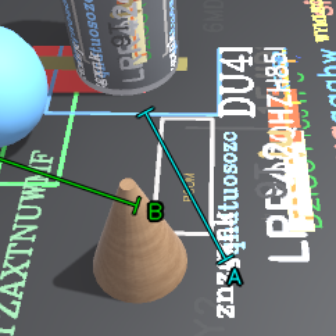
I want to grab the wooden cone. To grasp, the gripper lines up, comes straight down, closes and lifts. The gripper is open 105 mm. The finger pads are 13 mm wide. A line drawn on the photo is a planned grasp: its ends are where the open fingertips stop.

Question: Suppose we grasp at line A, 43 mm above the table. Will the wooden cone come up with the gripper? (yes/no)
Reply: no
